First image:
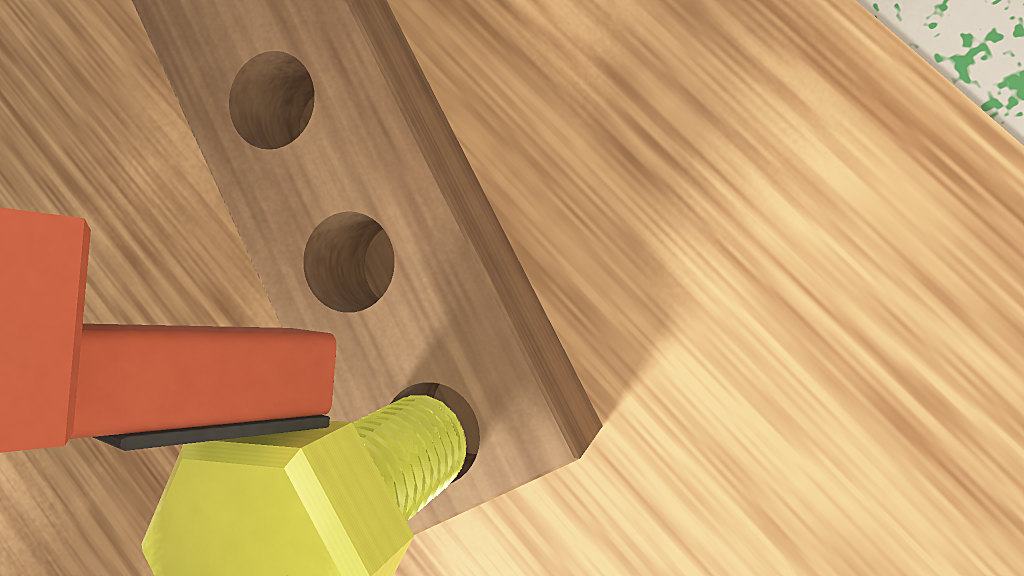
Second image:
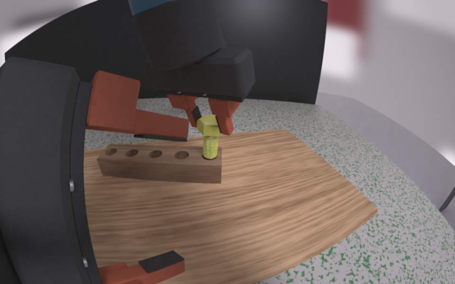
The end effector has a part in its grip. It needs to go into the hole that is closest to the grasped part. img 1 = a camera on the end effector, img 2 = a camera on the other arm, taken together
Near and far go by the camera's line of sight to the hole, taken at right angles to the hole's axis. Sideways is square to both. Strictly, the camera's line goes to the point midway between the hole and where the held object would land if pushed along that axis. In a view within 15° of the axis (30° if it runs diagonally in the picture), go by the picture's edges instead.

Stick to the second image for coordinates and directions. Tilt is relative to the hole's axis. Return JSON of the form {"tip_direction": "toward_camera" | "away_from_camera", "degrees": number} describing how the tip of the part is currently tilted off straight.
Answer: {"tip_direction": "away_from_camera", "degrees": 5}

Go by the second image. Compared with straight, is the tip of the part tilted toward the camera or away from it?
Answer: The tip is tilted 5° away from the camera.

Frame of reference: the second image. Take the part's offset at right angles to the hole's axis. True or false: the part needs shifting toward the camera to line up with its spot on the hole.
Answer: False

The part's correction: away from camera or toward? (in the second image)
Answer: Away from the camera.

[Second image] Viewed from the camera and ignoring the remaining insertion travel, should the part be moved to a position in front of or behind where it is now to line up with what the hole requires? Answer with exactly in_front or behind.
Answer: behind

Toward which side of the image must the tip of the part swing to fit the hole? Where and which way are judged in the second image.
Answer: Right

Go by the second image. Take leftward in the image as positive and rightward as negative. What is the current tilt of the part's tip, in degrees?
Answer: 2°

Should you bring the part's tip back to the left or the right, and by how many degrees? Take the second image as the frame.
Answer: The right, 2°
